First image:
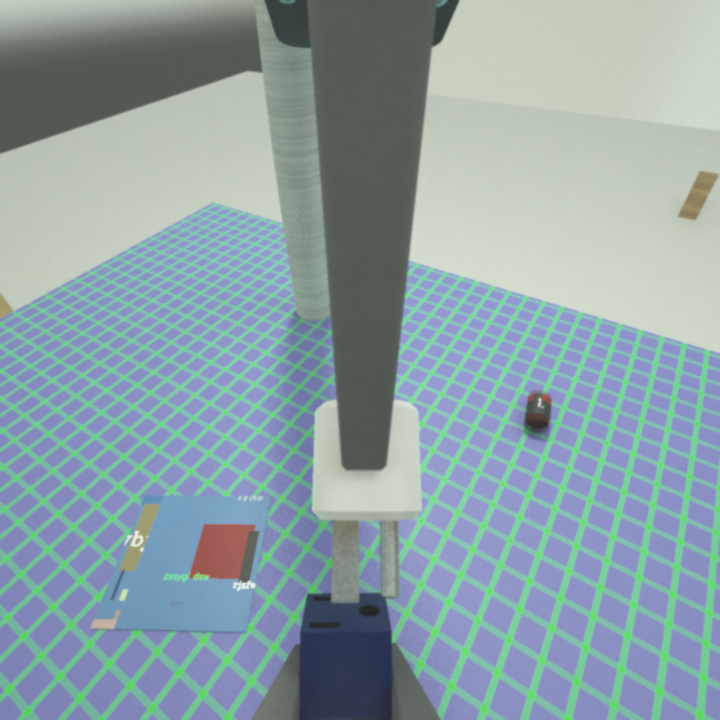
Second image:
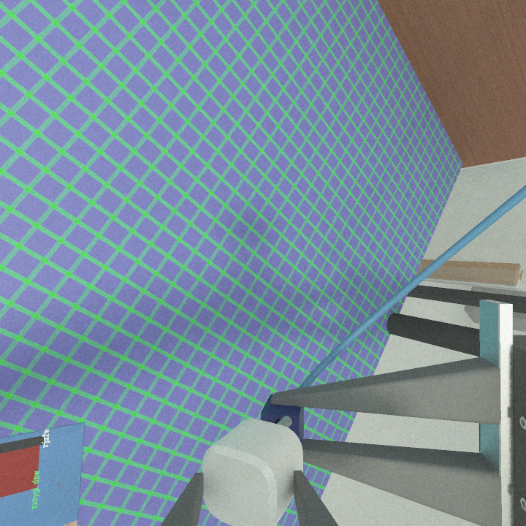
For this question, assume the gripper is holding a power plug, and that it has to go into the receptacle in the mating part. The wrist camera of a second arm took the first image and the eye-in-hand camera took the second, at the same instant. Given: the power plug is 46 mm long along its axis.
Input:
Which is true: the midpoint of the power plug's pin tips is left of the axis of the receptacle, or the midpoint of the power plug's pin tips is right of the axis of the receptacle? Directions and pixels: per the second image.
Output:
right

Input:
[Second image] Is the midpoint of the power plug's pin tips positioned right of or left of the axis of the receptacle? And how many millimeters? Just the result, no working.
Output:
right, 3 mm

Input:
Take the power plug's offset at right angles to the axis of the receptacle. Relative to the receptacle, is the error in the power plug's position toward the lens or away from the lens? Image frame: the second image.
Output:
Toward the lens

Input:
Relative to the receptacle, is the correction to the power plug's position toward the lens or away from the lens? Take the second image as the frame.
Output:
Away from the lens

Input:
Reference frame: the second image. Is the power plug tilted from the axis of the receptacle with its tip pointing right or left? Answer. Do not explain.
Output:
right

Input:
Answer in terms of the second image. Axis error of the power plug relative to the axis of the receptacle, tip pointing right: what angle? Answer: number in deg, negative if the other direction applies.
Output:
15
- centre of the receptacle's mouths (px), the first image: x=346, y=610
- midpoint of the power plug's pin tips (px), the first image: x=366, y=597
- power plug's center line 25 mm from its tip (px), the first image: x=366, y=489
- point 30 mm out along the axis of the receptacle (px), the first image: x=346, y=490
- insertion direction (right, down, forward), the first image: [0.00, 1.00, -0.04]
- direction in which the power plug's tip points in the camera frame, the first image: [0.00, 0.95, -0.30]
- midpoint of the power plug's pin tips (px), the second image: x=287, y=433
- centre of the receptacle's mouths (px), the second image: x=279, y=436
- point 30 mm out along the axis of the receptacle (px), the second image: x=267, y=474
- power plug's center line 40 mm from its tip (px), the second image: x=243, y=482
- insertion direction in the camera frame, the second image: [0.21, 0.02, 0.98]
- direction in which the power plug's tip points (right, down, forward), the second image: [0.46, 0.02, 0.89]
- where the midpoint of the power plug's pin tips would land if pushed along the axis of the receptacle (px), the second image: x=289, y=427
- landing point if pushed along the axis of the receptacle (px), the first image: x=366, y=620
